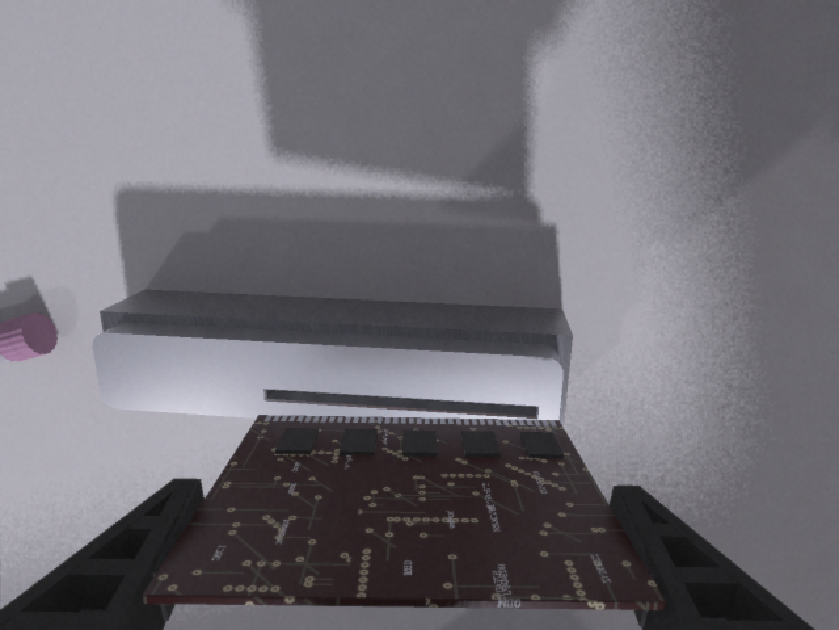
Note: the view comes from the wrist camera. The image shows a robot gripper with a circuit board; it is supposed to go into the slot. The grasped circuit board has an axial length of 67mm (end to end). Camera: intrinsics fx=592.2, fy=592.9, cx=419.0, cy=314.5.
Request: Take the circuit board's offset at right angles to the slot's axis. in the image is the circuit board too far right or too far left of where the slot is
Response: too far right
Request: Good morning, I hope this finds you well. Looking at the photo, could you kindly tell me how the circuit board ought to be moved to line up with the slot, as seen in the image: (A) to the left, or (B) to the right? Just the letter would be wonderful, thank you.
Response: A
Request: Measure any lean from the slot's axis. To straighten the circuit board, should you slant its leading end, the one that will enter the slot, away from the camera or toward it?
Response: toward
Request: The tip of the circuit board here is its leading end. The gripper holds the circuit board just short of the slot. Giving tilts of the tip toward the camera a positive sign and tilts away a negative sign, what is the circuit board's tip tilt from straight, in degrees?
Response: -6.3°
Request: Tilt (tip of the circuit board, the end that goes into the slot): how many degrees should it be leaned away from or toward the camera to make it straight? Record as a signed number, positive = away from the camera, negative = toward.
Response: -6.3°
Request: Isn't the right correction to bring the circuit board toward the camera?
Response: No
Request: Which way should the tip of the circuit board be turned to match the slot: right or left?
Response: Right
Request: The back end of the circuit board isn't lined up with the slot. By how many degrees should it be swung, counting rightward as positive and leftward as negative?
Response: -5.5°
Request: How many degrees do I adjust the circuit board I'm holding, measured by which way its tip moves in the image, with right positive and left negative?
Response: 5.5°
